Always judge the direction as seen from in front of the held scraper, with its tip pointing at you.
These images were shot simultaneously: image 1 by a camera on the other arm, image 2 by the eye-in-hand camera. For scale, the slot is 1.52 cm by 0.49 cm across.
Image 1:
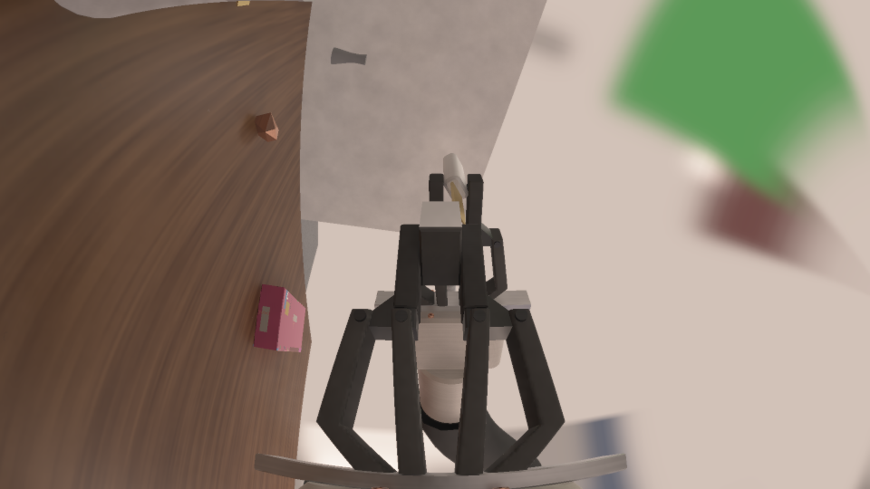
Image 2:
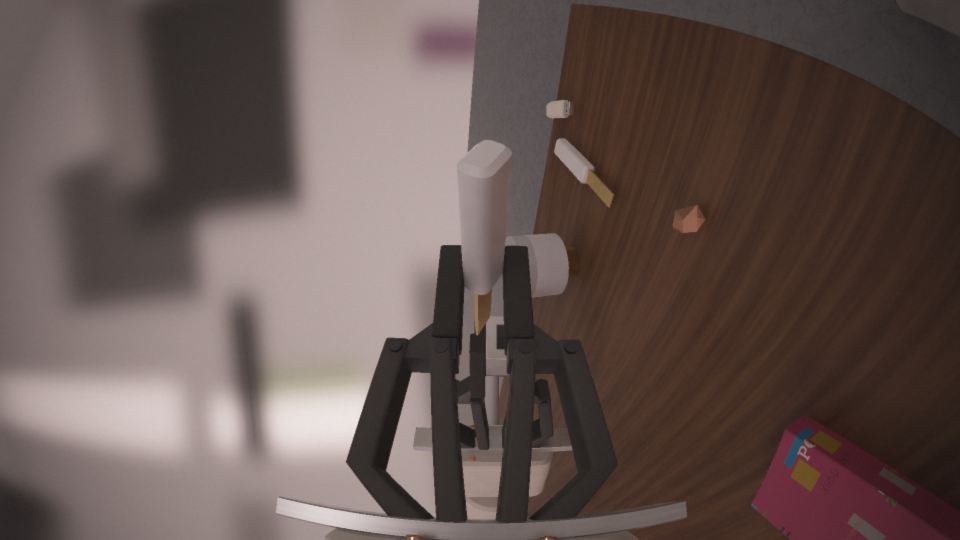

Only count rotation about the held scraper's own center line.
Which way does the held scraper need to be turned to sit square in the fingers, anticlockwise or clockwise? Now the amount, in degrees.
Clockwise, 29°
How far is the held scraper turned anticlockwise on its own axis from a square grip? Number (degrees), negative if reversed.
29
